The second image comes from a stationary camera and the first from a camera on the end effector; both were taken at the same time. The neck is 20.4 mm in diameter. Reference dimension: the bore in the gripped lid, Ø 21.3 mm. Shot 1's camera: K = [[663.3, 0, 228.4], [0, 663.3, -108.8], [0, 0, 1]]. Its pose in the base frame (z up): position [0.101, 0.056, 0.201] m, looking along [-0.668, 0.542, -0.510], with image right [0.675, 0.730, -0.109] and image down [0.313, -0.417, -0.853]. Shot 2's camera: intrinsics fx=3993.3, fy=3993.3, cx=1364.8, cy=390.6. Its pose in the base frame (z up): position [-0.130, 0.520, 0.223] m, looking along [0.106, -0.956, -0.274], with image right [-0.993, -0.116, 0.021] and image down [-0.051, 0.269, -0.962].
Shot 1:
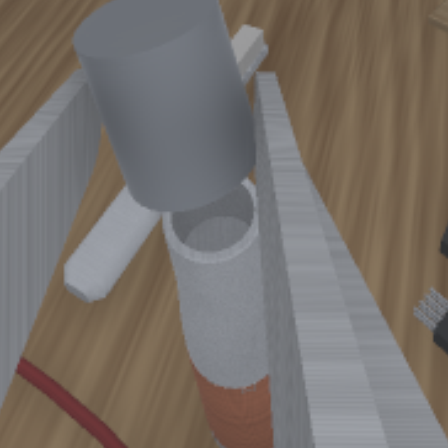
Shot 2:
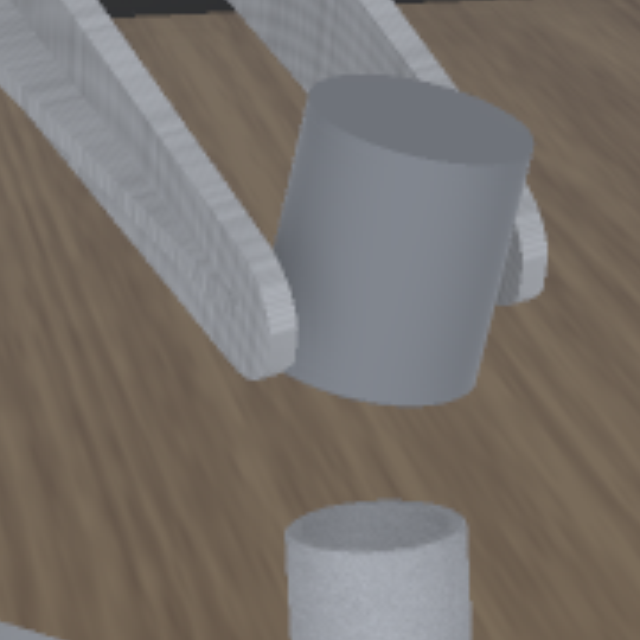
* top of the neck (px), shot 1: [212, 211]
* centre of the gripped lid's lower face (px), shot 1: [194, 159]
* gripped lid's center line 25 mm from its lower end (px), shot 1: [153, 40]
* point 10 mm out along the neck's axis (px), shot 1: [206, 179]
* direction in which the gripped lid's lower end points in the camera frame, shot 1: [0.26, 0.93, 0.27]
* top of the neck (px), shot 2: [376, 525]
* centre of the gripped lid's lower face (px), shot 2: [365, 358]
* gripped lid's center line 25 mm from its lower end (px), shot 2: [412, 158]
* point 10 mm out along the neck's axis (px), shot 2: [371, 442]
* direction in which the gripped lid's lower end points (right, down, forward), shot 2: [-0.30, 0.89, 0.34]
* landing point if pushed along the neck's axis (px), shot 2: [373, 518]
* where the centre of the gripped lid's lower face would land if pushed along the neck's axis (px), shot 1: [207, 223]

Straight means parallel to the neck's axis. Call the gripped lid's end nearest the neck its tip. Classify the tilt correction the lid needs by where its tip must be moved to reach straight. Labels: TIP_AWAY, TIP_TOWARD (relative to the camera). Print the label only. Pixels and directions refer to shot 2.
TIP_TOWARD

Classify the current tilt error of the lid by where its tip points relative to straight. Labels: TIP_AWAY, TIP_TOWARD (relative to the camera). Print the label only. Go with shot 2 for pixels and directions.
TIP_AWAY

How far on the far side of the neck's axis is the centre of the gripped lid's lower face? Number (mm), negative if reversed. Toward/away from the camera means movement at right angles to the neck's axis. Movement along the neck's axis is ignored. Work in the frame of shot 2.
2.6

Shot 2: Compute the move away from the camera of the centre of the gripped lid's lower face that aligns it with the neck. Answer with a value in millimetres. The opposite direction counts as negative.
-2.6

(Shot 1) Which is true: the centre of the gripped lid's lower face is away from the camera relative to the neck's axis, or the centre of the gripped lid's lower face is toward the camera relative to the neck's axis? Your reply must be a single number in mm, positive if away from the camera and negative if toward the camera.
-2.2
